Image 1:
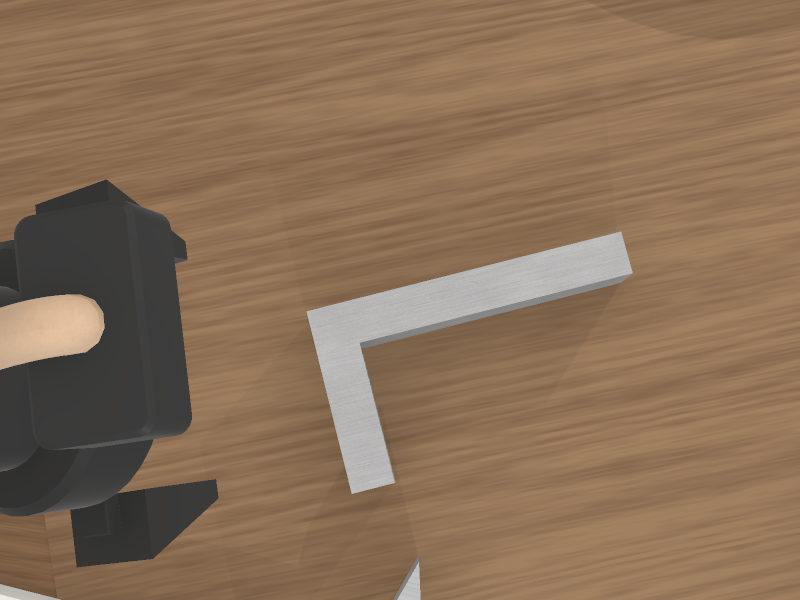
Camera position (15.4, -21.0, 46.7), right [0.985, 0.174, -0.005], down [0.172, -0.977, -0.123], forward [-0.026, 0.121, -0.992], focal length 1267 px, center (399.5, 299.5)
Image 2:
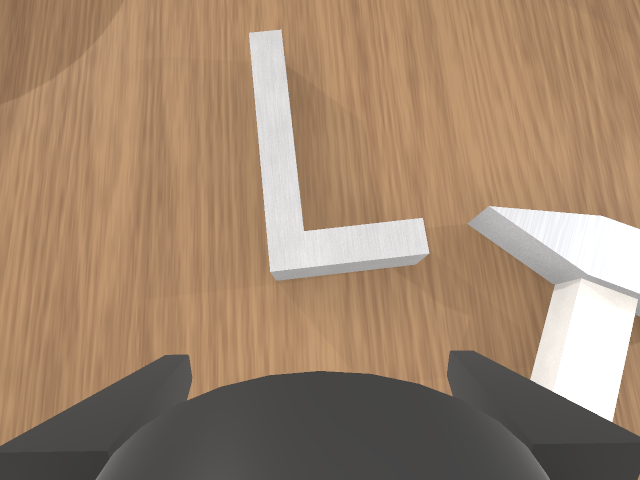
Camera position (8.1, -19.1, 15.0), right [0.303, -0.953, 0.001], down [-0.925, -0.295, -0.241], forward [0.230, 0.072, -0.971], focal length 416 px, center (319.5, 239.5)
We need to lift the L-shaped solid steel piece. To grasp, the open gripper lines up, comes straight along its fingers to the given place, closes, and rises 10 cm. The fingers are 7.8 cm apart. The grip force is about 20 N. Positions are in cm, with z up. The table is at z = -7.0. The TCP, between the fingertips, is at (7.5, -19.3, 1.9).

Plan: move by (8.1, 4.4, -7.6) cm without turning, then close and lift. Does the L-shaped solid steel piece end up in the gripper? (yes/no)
yes
